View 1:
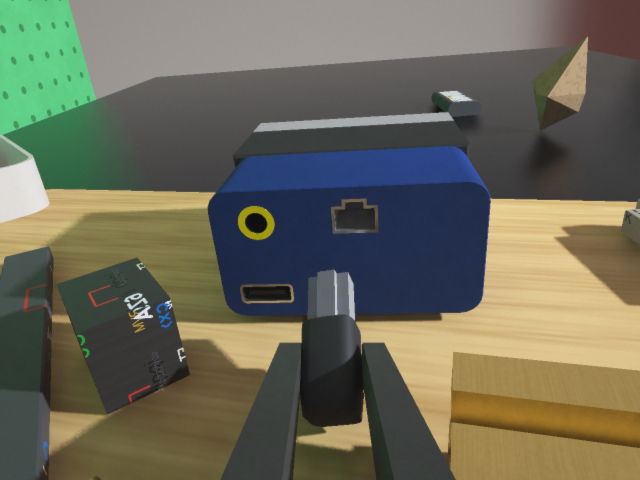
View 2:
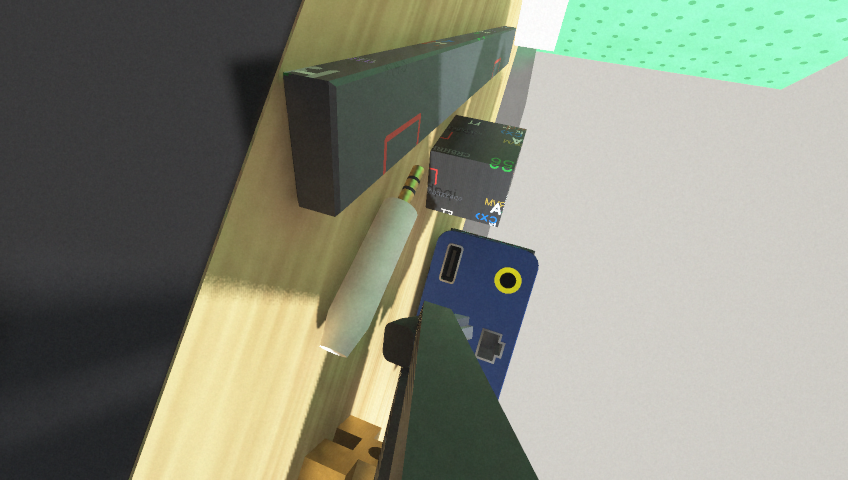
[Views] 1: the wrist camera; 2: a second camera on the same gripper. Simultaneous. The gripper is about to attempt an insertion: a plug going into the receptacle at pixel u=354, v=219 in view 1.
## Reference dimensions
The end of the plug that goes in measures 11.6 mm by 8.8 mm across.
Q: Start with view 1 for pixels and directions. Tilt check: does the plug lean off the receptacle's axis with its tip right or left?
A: left

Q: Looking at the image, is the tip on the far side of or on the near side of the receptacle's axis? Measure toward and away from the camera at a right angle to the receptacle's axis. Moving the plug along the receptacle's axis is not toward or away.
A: far side

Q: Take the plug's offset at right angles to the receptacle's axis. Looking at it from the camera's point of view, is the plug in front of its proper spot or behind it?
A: behind

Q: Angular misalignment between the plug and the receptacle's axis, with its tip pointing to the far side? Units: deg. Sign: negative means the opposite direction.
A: -25

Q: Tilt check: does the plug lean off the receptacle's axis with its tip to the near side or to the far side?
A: near side

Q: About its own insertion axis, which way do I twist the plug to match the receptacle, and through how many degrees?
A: Clockwise, through 11 degrees.

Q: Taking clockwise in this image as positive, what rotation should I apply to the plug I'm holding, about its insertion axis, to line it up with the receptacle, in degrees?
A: +11°
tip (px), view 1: (331, 280)
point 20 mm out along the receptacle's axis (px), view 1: (352, 250)
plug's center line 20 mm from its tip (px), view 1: (331, 344)
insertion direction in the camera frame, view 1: [0.08, -0.44, 0.89]
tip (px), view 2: (461, 329)
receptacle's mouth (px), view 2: (488, 345)
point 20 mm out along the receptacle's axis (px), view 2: (486, 361)
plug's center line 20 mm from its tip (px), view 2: (432, 336)
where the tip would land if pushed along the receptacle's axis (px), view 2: (464, 321)
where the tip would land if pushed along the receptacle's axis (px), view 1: (334, 257)
